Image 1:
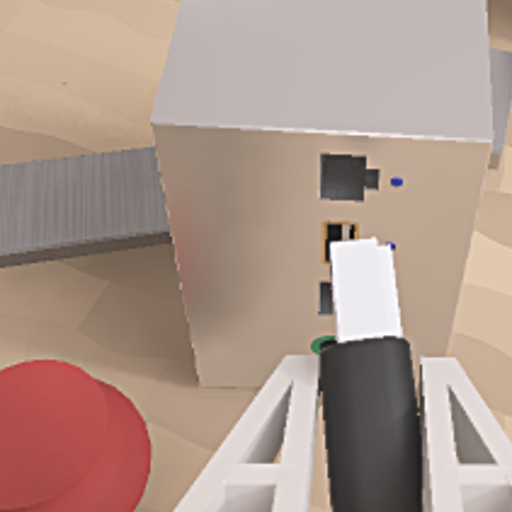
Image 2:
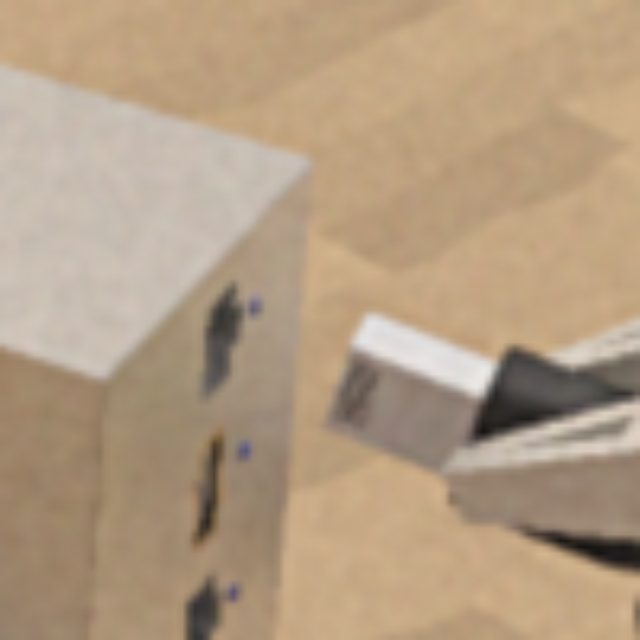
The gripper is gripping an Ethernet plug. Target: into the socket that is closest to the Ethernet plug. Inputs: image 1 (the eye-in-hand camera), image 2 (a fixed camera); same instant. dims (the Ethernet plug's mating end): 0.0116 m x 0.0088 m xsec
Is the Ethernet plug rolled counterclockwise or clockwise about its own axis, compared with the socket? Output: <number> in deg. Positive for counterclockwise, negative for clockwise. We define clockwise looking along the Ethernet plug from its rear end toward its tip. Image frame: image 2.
1

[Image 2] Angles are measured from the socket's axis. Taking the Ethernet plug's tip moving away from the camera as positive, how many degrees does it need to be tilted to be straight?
14°

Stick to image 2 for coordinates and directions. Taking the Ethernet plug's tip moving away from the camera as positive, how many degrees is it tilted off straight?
-14°

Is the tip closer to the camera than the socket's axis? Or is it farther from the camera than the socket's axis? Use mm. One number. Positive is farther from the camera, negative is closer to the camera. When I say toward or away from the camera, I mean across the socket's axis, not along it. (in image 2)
1.9

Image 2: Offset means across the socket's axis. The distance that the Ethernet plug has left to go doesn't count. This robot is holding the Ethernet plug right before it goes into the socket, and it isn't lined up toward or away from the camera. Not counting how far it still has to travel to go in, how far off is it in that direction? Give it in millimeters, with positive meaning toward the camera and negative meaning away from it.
-1.9 mm
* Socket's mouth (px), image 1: (342, 178)
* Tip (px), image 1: (352, 253)
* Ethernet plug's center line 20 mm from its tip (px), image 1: (367, 390)
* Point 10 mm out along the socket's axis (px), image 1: (338, 231)
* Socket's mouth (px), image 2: (218, 343)
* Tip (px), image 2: (345, 370)
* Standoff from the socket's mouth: 13.8 mm
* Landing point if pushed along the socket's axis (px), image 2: (228, 332)
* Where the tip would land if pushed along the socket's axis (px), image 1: (357, 178)

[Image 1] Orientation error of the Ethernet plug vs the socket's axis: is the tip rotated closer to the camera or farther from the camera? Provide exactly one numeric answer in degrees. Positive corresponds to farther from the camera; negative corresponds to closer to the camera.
-12

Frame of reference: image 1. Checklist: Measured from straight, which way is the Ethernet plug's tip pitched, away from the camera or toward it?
The tip is pitched 12° toward the camera.
